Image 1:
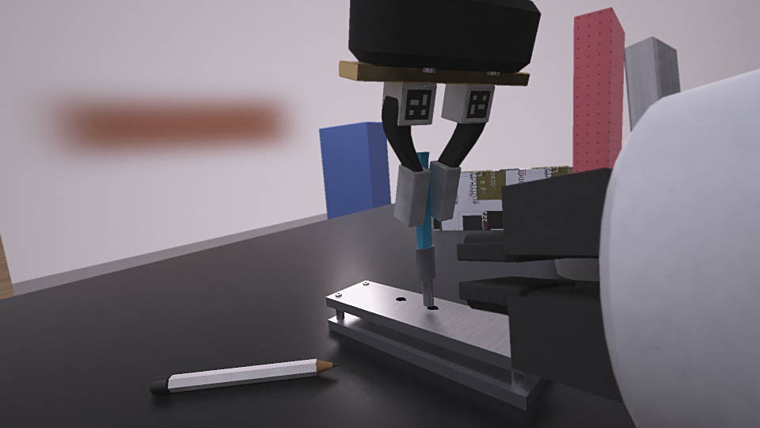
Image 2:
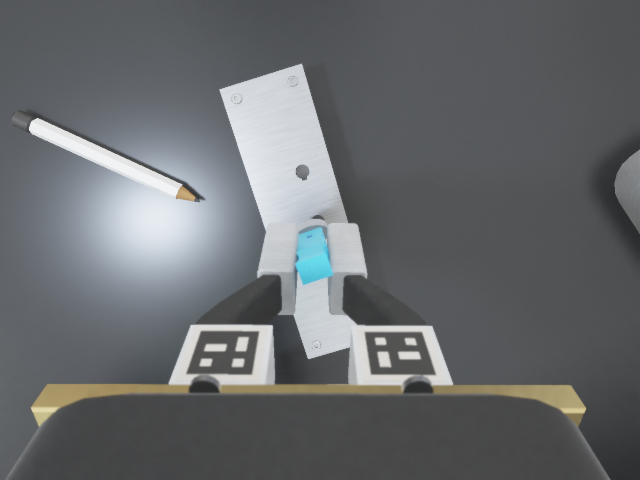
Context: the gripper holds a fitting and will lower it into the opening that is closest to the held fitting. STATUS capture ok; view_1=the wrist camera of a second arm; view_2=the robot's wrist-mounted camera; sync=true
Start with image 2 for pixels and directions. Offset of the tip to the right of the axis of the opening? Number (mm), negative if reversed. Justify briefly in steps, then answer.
Tip at (310, 224), opening at (317, 221)
Gap along the axis ≈ 2.6 mm
Pushed straight in, it lands at (310, 223)
Its miss has a component of 7.6 px to the left
Scale that way ≈ 2.35 px/mm
Offset = 7.6 / 2.35 = 3.2 mm
Final answer: -3.2
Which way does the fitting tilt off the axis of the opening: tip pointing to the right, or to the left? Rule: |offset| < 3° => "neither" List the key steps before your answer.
Tip at (310, 224)
50 mm back along its center line: (312, 246)
If it were straight, that would be at (309, 248)
The difference has a component of 2.3 px to the right
At about 3.25 px/mm, that's 2.3 / 3.25 = 0.7 mm
Its rear end leans asin(0.7 / 50) = 1° that way, so its tip points to the left
Final answer: neither
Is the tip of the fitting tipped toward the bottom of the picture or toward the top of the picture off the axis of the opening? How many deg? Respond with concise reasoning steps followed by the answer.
Tip at (310, 224)
50 mm back along its center line: (312, 246)
If it were straight, that would be at (309, 248)
The difference has a component of 1.9 px toward the top of the picture
At about 3.18 px/mm, that's 1.9 / 3.18 = 0.6 mm
Its rear end leans asin(0.6 / 50) = 1° that way, so its tip points toward the bottom of the picture
Final answer: Down, 1°
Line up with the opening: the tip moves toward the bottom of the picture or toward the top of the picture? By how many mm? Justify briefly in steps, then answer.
Tip at (310, 224), opening at (317, 221)
Gap along the axis ≈ 2.6 mm
Pushed straight in, it lands at (310, 223)
Its miss has a component of 1.3 px toward the bottom of the picture
Scale that way ≈ 2.33 px/mm
Offset = 1.3 / 2.33 = 0.6 mm
Final answer: Up, 0.6 mm
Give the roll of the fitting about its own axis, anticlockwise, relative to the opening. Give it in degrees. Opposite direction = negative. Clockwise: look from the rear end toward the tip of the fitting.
+2
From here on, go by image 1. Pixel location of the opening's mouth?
(432, 307)
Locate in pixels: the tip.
(428, 304)
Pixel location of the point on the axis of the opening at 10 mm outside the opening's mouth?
(431, 289)
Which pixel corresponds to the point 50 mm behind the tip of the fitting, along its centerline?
(423, 211)
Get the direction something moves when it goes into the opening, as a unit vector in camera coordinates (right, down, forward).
[0.07, 0.99, 0.15]
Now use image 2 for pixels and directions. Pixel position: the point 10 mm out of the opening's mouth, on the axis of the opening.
(318, 225)
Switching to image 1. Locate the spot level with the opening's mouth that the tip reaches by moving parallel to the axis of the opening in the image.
(428, 309)
